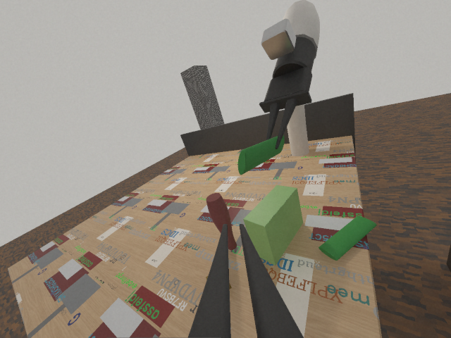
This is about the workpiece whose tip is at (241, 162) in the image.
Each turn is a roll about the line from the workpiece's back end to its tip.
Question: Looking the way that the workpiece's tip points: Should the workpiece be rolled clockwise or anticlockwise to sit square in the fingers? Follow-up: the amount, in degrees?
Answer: 19° clockwise
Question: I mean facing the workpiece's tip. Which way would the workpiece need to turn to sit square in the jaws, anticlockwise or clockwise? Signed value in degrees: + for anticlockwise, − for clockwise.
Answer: 19
